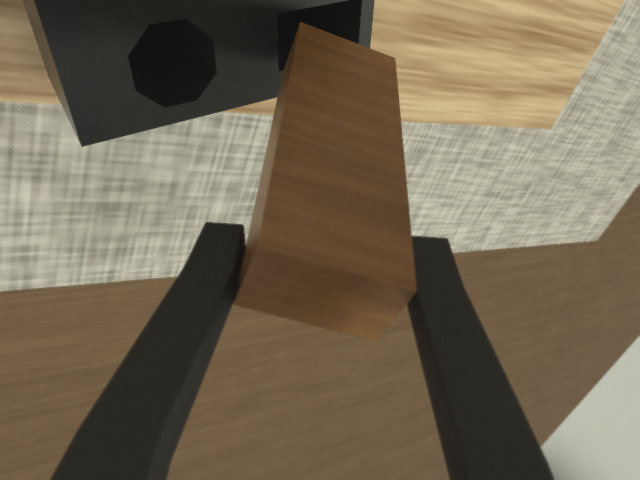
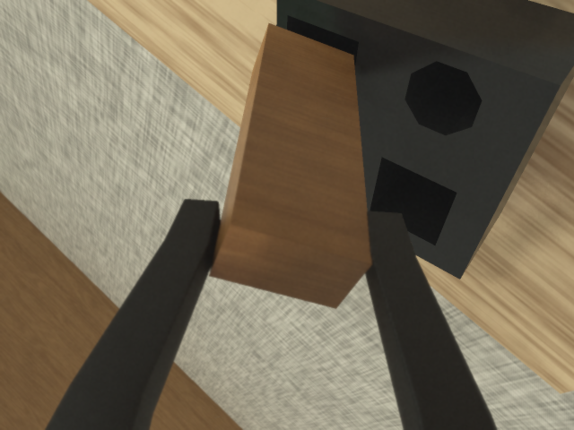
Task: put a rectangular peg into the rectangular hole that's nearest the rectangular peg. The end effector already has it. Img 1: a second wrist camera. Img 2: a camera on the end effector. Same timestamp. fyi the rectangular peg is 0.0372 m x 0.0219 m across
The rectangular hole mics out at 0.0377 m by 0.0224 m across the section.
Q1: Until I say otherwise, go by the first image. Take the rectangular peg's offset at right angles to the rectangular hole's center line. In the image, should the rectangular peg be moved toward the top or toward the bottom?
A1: Top

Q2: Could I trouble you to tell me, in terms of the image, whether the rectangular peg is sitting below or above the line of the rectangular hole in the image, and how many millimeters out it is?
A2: Below, 5.8 mm

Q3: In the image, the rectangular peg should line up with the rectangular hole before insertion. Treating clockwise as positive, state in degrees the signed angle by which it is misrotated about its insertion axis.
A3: +18°

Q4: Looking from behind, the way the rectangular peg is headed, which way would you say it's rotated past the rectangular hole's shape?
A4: Clockwise.

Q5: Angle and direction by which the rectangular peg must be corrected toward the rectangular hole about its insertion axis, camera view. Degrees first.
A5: 18° counterclockwise

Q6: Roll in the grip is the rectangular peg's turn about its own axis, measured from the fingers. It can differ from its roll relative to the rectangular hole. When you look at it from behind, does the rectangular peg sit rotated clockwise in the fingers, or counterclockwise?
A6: clockwise

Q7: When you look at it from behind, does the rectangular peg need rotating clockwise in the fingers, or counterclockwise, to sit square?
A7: counterclockwise

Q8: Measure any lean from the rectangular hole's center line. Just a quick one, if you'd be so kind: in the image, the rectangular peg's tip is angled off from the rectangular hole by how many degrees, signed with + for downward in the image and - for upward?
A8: -23°

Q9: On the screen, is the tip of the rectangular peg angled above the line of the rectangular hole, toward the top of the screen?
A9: Yes

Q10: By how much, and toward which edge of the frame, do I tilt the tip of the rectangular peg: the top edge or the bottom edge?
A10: 23° toward the bottom edge

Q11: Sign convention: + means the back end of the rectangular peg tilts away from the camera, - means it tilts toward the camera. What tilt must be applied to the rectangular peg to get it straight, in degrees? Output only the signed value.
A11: +26
